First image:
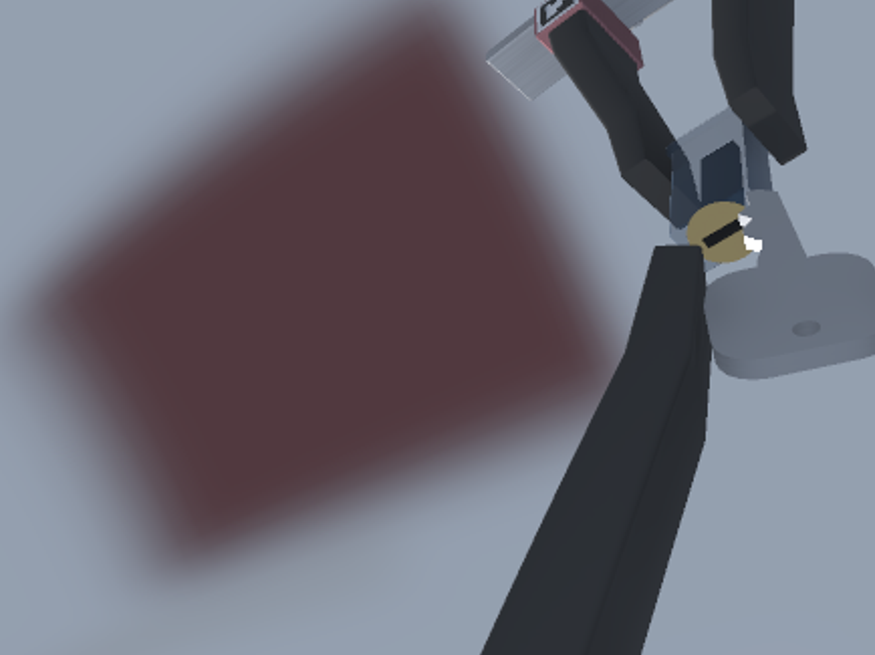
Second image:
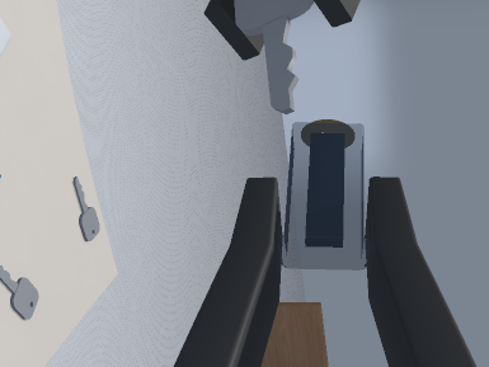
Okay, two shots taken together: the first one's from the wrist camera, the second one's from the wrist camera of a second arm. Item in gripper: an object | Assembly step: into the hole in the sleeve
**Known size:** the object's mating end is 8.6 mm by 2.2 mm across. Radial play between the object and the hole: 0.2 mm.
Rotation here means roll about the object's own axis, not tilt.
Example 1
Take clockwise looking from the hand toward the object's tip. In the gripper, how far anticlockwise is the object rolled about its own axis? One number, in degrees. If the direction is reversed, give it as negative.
7
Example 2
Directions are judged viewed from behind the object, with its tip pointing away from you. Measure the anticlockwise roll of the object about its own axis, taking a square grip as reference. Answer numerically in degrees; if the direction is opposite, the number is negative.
7
